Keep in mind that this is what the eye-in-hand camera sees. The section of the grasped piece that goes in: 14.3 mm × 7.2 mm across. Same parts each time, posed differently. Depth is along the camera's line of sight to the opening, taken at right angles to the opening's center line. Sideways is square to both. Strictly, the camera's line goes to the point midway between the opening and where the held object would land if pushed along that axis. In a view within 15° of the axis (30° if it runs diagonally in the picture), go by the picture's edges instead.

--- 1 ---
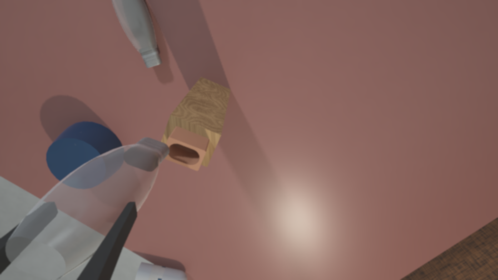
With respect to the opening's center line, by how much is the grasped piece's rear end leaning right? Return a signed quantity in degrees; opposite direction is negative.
-6
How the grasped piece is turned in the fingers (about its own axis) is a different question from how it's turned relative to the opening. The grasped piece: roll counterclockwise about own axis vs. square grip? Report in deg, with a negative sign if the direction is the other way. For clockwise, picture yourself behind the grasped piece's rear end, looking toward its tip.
-20
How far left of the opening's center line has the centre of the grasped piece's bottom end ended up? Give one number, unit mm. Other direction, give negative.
13
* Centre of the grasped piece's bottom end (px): [155, 146]
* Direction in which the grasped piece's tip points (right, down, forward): [0.10, -0.36, 0.93]

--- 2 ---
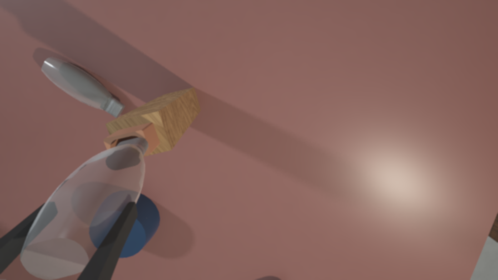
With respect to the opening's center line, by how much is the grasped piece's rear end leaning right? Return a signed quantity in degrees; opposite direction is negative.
6
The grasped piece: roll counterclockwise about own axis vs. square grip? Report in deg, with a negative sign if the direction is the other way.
12
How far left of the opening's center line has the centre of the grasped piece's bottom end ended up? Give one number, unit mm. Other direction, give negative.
-3
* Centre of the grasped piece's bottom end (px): [133, 145]
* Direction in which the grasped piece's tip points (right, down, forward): [-0.12, -0.37, 0.92]

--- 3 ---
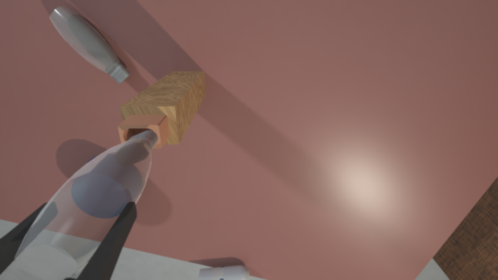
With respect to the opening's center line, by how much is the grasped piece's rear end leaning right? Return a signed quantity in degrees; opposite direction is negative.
1
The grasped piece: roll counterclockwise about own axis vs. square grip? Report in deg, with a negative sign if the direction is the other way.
23
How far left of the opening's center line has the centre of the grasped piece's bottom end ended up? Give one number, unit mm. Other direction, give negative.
-2
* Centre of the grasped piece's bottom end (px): [144, 139]
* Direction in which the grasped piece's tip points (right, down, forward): [0.00, -0.43, 0.90]

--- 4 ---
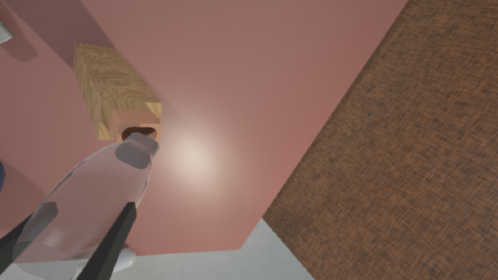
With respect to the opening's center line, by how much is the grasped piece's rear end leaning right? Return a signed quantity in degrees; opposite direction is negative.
-28
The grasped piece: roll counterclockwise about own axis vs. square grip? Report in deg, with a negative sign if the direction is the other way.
-31
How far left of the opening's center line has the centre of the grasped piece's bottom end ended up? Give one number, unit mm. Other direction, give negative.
0
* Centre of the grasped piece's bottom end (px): [145, 142]
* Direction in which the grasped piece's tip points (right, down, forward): [0.00, -0.40, 0.92]

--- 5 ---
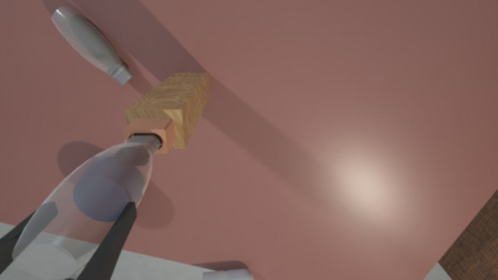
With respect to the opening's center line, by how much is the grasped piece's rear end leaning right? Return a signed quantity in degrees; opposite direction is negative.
0
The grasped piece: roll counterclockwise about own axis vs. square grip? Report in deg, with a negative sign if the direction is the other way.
0
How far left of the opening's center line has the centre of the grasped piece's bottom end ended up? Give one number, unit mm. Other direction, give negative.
0
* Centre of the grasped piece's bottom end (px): [145, 142]
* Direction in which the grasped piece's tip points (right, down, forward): [0.00, -0.40, 0.92]

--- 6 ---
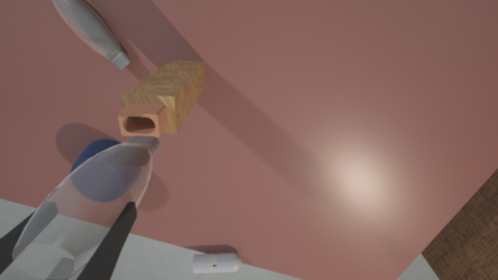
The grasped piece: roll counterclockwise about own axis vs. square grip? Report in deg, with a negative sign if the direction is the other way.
-3
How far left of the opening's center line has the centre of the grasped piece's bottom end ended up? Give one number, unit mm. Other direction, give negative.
-7
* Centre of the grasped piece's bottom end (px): [145, 142]
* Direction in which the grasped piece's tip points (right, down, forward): [0.00, -0.40, 0.92]

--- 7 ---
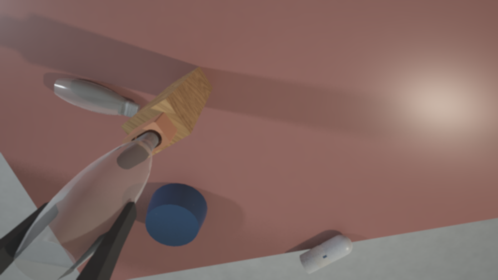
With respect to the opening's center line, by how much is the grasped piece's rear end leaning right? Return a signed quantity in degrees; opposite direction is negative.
0
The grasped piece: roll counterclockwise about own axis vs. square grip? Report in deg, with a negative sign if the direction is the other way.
30
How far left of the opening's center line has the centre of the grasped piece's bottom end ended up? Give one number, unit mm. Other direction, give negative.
0
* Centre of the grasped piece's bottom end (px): [145, 142]
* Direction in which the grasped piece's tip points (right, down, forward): [0.00, -0.40, 0.92]

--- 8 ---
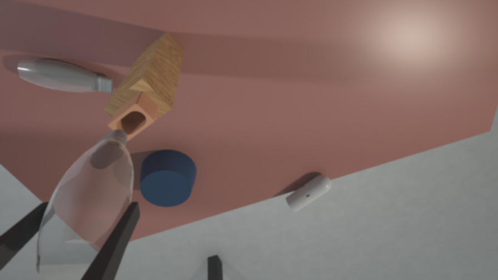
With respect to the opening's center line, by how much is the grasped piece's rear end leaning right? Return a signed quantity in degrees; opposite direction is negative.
4
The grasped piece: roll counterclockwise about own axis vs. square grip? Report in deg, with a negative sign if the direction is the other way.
31
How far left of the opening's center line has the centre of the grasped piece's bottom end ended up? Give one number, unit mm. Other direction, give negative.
4
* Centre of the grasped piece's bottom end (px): [112, 140]
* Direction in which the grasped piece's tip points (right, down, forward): [-0.28, -0.42, 0.86]
